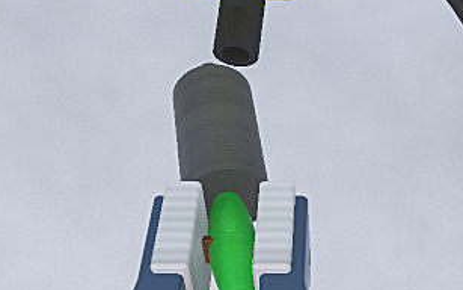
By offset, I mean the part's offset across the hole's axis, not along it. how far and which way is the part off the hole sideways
4.4 mm left

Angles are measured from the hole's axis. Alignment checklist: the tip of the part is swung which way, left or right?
left

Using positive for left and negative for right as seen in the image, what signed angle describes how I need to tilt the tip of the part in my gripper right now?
-10°

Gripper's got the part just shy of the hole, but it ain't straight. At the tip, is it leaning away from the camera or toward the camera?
Away
